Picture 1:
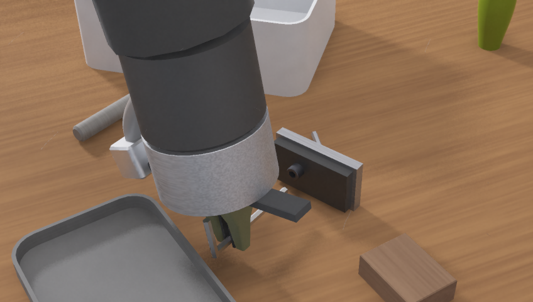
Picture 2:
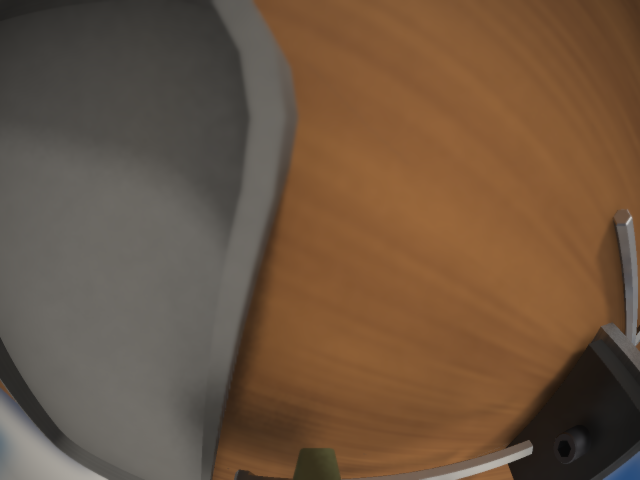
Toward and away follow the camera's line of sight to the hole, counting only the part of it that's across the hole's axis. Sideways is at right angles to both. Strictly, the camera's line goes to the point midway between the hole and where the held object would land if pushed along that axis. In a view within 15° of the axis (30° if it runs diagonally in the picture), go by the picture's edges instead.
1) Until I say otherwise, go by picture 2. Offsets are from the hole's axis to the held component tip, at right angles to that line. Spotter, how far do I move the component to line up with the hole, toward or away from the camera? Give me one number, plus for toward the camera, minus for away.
+3.0 mm

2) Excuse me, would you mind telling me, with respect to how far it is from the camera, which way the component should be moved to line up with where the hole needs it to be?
Nearer the camera

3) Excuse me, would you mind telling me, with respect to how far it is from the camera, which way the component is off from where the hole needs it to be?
Too far from the camera

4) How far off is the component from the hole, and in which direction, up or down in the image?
5.1 mm up

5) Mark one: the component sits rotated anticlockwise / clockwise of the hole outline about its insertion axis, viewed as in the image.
anticlockwise

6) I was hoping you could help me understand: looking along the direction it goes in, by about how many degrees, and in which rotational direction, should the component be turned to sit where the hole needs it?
11° clockwise
